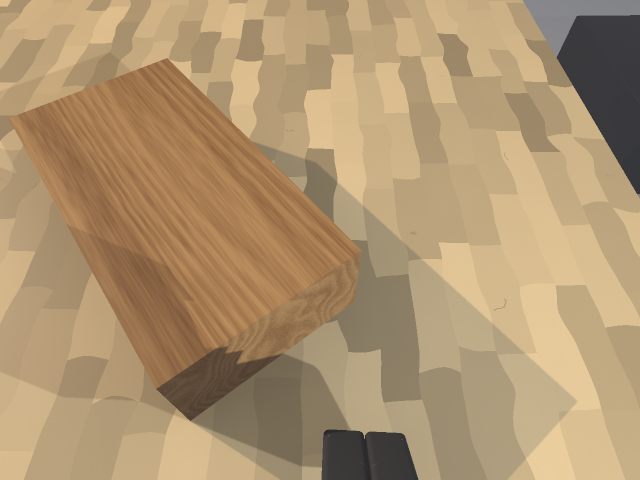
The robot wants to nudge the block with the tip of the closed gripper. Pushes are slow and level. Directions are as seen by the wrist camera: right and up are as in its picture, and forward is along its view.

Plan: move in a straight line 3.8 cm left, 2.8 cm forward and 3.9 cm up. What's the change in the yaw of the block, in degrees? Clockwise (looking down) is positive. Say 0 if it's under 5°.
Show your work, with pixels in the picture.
The push goes from [363, 462] to [236, 294].
In the picture, it goes mostly up.
The center of mass is at [176, 207]. Projected to the push's height, it's at [180, 217].
The push's line passes through the center of mass.
Pushing up, through the center of mass, slides it with almost no turn.
Answer: 0

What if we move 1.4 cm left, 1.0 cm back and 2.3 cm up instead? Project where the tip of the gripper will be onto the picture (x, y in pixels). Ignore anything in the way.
[307, 384]
